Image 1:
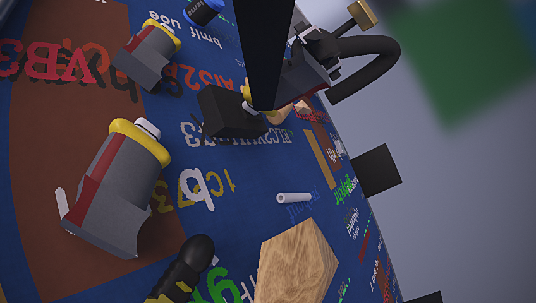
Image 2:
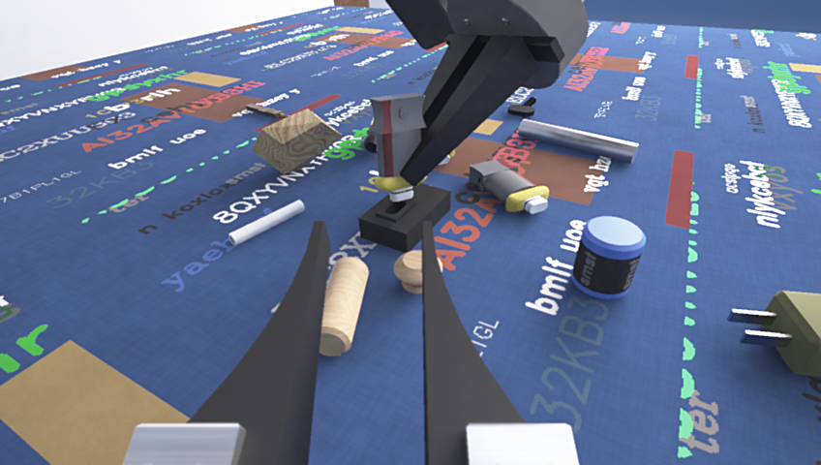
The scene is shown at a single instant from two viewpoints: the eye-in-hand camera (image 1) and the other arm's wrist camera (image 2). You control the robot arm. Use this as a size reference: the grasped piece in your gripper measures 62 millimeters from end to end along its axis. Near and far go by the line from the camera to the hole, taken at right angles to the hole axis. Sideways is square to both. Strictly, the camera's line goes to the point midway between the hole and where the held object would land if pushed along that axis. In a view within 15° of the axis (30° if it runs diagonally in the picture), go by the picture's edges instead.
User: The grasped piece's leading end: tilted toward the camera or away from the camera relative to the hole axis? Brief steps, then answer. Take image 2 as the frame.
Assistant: Leading end at (401, 198)
50 mm back along its center line: (398, 117)
If it were straight, that would be at (398, 121)
The difference has a component of 5.3 px away from the camera
At about 0.63 px/mm, that's 5.3 / 0.63 = 8.4 mm
Its rear end leans asin(8.4 / 50) = 10° that way, so its leading end points toward the camera
Final answer: Toward

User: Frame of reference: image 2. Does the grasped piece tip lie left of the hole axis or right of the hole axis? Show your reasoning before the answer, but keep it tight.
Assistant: Leading end at (401, 198), hole at (395, 207)
Gap along the axis ≈ 2.3 mm
Pushed straight in, it lands at (401, 201)
Its miss has a component of 6.1 px right
Scale that way ≈ 1.6 px/mm
Offset = 6.1 / 1.6 = 3.8 mm
Final answer: Right

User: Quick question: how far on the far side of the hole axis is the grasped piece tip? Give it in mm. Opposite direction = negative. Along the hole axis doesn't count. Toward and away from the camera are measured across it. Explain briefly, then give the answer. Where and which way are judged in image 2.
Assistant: Image 2: leading end at (401, 198), hole at (395, 207)
Image 1: leading end at (249, 108), hole at (252, 110)
Let g be the gap along the axis, d the offset away from image 2's camera, and s the offset to the right in image 2
s ≈ 3.8 mm
In image 2 it looks 5.6 mm out along the axis: 0.85 g + 0.52 d = 5.6
In image 1 it looks -1.2 mm out along the axis: 0.9 g - 0.42 d - 0.07 s = -1.2
Solving: g = 2.3 mm, d = 7.1 mm
Final answer: 7.1

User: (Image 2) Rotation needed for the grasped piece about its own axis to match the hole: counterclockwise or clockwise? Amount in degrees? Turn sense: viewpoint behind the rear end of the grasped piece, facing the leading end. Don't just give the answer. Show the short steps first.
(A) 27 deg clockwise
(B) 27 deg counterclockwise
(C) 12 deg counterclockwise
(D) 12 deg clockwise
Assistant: Across its leading end, its midline runs from (391, 200) to (411, 195)
Matched to the hole, that would run from (395, 201) to (407, 194)
So it's rolled about 27° clockwise
Final answer: B

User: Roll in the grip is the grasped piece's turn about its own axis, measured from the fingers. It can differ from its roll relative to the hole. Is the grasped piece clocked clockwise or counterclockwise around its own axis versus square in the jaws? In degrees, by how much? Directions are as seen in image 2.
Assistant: 0 deg

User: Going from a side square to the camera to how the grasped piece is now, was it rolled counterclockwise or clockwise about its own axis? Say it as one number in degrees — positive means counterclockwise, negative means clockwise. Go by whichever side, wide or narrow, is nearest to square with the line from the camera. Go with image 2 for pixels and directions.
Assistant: 30

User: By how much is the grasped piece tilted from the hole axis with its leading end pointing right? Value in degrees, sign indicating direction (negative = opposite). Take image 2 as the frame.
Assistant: 0
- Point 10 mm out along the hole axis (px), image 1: (262, 104)
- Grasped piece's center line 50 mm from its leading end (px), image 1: (303, 75)
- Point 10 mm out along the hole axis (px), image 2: (395, 193)
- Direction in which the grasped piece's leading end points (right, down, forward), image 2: [0.03, 0.90, 0.43]
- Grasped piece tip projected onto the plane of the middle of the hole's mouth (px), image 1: (247, 110)

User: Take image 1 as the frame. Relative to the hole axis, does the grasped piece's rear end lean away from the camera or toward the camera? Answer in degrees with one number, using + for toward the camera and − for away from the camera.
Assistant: 10

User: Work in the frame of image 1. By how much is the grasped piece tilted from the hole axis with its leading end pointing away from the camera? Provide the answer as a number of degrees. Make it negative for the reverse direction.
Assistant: 10
